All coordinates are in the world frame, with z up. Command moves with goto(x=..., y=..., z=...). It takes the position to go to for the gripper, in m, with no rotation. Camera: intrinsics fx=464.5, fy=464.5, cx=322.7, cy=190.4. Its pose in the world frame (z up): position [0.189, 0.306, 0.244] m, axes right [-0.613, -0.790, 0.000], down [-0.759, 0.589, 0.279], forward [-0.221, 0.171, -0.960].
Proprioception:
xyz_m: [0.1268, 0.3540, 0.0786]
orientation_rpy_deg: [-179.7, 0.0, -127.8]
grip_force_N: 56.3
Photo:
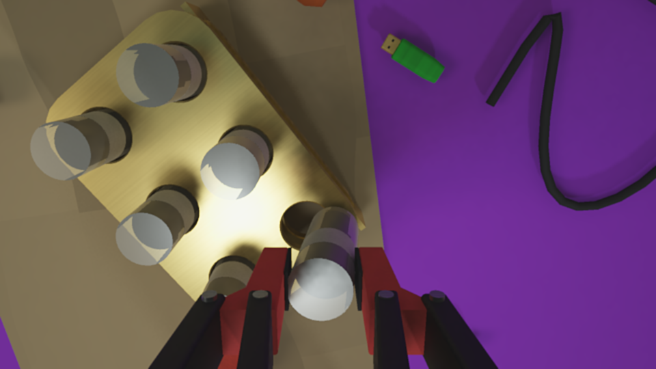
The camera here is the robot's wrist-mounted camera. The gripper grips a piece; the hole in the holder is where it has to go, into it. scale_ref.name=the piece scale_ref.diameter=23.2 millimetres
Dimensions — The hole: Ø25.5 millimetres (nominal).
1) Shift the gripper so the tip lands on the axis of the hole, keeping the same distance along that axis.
goto(x=0.1350, y=0.3649, z=0.0786)
